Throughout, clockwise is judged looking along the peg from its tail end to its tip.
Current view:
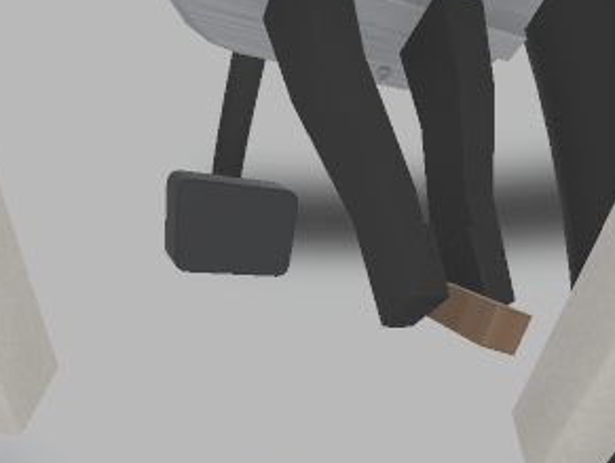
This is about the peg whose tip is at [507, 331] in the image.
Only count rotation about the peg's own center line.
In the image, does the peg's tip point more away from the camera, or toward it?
toward

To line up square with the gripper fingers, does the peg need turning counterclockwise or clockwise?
clockwise

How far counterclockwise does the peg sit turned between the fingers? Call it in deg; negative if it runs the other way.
11
